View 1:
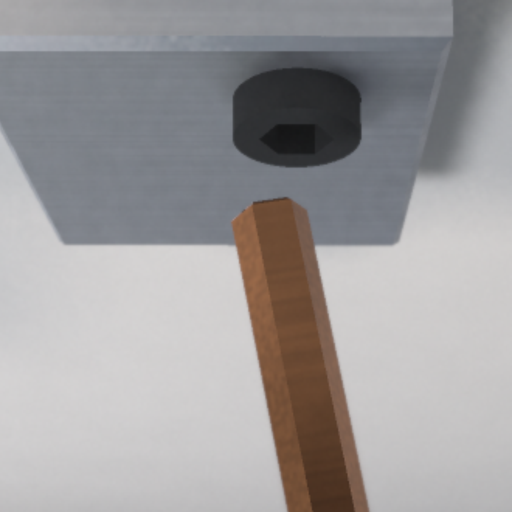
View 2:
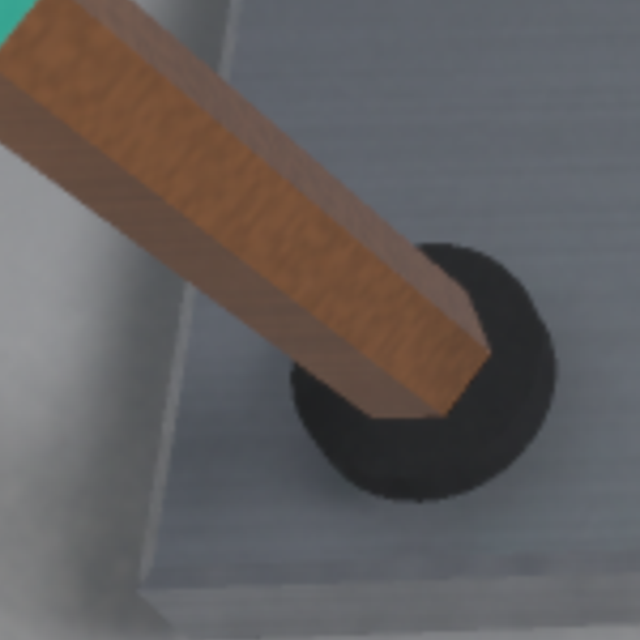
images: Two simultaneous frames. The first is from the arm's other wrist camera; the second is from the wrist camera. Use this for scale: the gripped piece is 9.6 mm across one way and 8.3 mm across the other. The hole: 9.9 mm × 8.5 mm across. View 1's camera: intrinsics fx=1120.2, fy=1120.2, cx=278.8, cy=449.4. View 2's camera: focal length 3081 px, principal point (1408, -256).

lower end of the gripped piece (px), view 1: (268, 211)
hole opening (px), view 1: (296, 139)
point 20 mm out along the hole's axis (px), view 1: (296, 285)
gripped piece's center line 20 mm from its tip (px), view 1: (299, 364)
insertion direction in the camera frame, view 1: [0.01, -0.98, 0.19]
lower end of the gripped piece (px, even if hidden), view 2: (423, 357)
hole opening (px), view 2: (416, 357)
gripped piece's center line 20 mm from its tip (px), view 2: (284, 245)
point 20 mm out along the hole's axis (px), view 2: (346, 247)
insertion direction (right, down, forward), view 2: [-0.05, 0.52, 0.85]
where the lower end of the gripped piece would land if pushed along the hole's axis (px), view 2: (462, 418)
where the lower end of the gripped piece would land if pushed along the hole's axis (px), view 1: (269, 123)

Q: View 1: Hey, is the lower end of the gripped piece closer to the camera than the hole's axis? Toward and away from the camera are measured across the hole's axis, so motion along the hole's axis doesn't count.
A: yes

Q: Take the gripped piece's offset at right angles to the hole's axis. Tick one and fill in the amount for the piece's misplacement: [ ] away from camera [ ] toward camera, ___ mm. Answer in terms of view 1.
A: Toward camera, 4.4 mm

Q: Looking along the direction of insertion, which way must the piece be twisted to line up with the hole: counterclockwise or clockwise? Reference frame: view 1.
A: counterclockwise

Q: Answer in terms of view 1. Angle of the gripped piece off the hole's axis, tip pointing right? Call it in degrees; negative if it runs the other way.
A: -11.1

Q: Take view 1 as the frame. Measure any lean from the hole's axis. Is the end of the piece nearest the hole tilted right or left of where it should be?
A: left

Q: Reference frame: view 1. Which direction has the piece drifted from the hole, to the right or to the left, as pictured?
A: It has drifted to the left.
